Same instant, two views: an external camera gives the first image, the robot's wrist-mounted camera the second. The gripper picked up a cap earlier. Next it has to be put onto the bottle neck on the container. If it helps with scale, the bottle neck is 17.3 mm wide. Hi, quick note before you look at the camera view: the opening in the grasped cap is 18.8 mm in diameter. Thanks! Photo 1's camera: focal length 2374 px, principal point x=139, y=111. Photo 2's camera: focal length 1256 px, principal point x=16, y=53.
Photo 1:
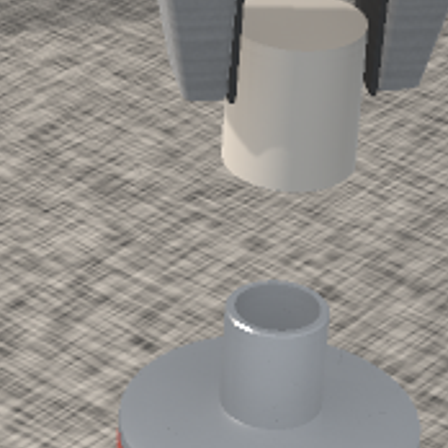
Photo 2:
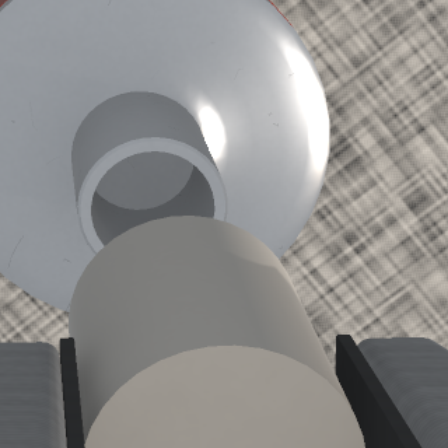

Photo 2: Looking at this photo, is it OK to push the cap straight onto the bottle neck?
Yes. It's lined up and straight, so slide it straight on.
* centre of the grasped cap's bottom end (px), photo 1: x=288, y=160
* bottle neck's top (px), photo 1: x=277, y=307
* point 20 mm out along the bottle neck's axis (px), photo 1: x=285, y=201
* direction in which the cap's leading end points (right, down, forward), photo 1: [-0.03, 0.88, 0.47]
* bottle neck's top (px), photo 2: x=152, y=209
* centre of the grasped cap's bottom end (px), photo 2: x=182, y=320
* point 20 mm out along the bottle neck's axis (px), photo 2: x=173, y=286
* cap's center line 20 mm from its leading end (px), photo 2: x=214, y=441
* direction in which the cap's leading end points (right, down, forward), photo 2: [0.00, -0.26, 0.96]
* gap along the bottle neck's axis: 27.6 mm
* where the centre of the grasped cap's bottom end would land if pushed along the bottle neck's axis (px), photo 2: x=152, y=208
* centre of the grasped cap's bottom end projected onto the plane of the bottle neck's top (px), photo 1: x=277, y=307
